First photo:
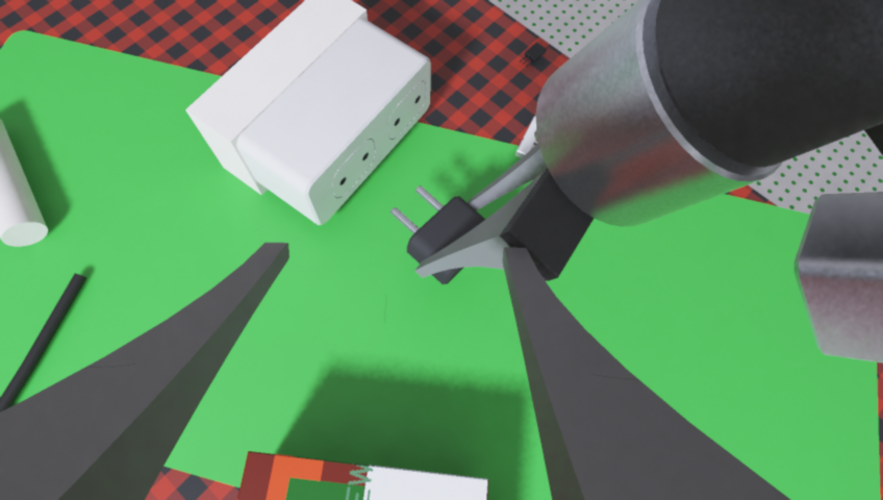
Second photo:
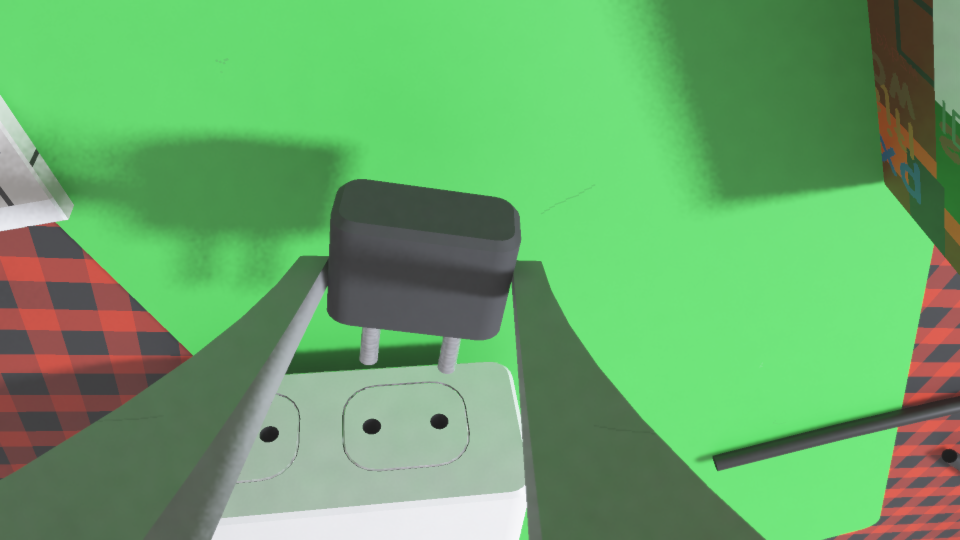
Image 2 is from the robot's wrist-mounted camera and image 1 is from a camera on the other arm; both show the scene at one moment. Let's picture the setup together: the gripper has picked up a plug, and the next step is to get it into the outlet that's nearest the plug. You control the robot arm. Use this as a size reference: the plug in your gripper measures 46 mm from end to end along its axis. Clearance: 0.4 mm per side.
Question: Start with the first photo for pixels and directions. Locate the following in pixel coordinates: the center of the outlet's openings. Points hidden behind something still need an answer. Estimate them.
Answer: (354, 168)
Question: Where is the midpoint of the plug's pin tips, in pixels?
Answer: (405, 198)
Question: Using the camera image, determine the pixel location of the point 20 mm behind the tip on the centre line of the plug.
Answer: (433, 224)
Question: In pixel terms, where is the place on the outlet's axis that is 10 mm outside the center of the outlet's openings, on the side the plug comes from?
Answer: (368, 178)
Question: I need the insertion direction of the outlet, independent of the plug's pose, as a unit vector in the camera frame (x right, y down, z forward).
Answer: [-0.81, -0.56, 0.20]
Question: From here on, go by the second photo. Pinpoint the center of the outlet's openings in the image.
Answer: (405, 423)
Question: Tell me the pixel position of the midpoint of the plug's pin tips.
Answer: (407, 364)
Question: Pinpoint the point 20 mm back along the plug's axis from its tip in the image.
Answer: (416, 303)
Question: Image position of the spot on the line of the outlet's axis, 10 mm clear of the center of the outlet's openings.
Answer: (405, 403)
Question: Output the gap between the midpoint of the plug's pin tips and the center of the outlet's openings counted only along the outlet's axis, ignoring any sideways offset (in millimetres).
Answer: 35
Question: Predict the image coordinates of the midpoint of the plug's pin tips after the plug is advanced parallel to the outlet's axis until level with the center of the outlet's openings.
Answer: (407, 442)
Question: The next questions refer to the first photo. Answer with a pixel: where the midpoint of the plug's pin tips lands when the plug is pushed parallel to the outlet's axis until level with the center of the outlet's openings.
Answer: (353, 163)
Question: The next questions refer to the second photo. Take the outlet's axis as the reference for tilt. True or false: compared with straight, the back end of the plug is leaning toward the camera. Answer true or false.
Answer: false
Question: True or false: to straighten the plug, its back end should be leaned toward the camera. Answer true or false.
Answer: true
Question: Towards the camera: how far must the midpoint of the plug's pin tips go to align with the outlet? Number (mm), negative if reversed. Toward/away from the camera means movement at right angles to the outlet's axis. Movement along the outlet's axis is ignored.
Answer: -6
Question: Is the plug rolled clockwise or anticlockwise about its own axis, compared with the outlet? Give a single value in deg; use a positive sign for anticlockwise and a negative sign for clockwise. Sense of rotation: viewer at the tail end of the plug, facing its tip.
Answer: -9
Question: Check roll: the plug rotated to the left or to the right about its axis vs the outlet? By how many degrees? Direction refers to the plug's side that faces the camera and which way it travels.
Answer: 9° left
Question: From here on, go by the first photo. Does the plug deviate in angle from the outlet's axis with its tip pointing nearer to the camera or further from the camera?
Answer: Nearer
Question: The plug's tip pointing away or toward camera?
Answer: toward
